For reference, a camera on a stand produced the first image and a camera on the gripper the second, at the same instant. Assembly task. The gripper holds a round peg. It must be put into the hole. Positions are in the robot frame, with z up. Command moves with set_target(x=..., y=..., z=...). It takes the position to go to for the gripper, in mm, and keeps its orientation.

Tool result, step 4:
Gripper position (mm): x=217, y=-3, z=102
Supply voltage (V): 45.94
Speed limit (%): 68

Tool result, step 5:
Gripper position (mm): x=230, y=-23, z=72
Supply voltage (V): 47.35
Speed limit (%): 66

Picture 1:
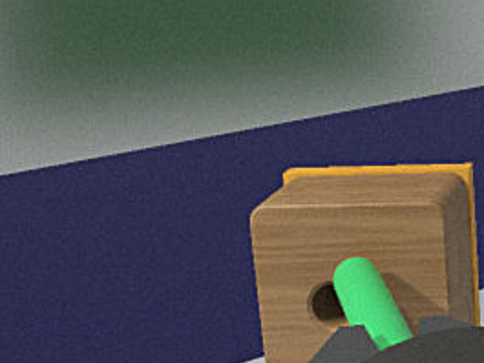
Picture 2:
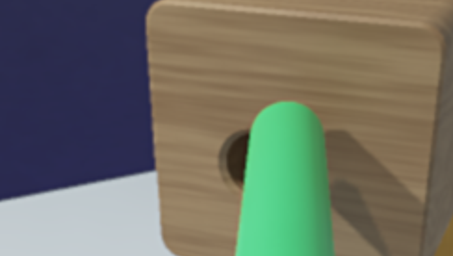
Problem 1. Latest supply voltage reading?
47.35 V

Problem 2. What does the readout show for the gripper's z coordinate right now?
72

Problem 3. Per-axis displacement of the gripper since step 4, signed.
x=13, y=-20, z=-30
